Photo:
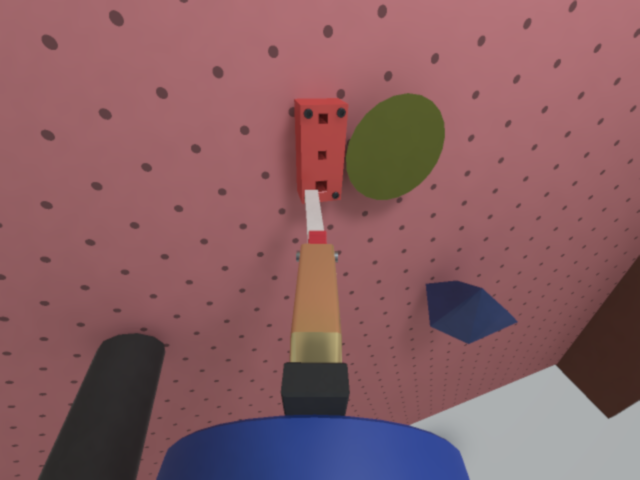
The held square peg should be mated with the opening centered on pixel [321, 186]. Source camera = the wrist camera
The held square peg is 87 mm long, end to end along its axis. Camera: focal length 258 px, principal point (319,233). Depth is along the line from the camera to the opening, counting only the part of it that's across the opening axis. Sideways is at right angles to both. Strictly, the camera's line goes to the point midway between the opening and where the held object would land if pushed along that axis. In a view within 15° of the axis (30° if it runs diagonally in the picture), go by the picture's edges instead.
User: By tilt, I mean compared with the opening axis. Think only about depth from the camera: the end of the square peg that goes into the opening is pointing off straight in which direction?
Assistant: Away from the camera
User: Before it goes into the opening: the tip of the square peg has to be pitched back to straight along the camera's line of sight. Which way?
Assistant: Toward the lens
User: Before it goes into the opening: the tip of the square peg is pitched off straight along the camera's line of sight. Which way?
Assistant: Away from the lens
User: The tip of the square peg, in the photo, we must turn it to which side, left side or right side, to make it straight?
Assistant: left
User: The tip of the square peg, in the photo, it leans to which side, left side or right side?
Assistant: right
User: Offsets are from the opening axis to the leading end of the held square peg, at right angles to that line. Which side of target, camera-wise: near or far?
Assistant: Near.
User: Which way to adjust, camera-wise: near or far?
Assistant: Far.
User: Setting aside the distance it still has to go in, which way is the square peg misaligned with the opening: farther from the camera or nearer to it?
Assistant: Nearer
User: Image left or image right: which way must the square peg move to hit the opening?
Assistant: Image right
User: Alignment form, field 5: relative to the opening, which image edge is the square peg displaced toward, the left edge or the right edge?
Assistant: Left edge
